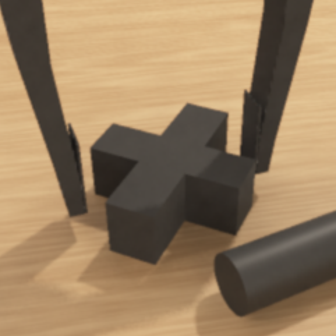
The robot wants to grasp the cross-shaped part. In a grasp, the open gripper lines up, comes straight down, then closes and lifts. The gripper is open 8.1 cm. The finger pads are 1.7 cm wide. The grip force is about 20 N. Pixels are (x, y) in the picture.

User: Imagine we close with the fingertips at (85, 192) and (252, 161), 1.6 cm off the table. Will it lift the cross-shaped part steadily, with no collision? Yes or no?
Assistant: Yes
